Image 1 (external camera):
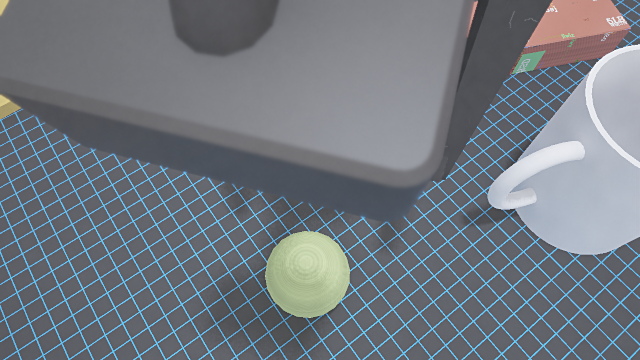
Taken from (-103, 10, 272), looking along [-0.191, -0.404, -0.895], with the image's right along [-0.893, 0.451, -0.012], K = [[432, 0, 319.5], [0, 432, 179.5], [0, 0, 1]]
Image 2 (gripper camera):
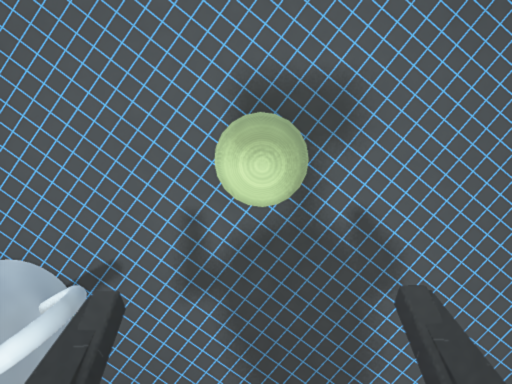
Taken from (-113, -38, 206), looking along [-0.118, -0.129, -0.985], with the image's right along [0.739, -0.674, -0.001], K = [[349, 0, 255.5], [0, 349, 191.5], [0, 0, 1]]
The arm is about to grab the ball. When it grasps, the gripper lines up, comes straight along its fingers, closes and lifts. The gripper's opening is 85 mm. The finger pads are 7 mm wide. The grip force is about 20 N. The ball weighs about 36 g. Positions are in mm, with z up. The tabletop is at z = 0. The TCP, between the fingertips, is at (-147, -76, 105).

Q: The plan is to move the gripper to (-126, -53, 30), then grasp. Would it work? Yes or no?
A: Yes
